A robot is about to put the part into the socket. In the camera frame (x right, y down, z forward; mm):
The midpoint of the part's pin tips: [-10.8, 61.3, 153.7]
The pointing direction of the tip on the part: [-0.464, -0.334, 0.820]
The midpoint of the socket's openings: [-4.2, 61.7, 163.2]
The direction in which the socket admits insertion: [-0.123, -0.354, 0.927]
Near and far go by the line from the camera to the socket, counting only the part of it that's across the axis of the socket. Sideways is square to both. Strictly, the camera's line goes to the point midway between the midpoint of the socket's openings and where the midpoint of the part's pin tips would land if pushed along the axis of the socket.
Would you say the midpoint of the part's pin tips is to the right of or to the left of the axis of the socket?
left
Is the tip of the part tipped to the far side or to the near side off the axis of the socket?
near side
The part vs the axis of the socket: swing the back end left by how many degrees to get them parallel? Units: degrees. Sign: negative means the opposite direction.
+20
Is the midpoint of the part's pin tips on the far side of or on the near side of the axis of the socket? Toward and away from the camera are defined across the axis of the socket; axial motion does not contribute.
near side
